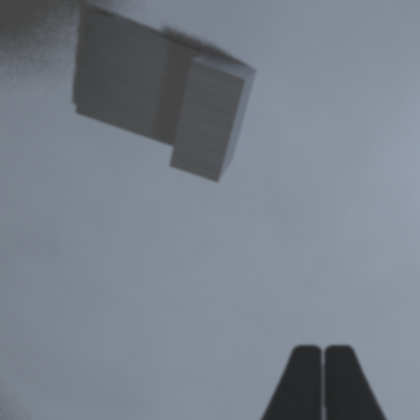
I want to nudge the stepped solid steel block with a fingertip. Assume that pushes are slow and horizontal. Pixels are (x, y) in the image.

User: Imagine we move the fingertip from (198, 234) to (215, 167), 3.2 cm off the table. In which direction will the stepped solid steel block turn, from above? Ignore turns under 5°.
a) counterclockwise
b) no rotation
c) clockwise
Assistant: a
